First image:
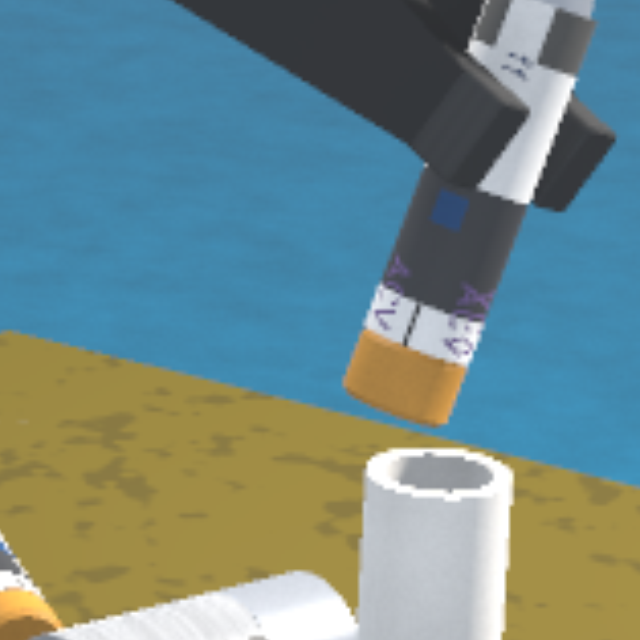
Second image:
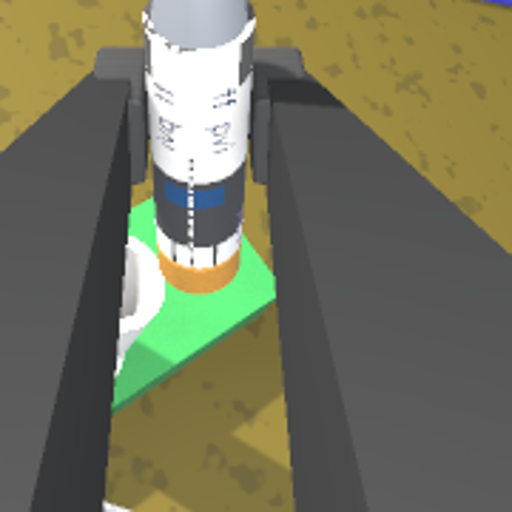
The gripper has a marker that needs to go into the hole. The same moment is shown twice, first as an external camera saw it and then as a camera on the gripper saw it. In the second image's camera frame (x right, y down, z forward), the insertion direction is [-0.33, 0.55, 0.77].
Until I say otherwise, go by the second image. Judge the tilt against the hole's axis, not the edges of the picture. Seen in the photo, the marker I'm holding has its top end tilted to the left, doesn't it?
Yes

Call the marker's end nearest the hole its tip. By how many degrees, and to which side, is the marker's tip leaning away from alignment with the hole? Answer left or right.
19.3 degrees, right

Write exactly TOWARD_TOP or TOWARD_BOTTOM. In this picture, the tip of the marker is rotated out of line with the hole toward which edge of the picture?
TOWARD_BOTTOM

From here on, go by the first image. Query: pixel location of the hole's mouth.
(439, 472)

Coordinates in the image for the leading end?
(392, 409)

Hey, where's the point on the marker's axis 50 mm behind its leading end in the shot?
(515, 81)

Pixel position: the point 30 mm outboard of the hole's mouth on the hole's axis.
(451, 275)

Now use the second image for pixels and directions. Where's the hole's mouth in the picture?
(114, 280)

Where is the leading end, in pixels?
(199, 261)

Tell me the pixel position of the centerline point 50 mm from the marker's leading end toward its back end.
(199, 77)

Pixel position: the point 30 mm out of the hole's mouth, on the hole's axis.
(159, 211)

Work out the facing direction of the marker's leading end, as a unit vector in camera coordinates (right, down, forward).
[0.00, 0.68, 0.73]

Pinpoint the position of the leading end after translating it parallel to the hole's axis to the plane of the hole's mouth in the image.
(177, 287)

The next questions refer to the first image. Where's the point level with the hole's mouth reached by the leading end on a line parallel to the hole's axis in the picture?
(387, 495)
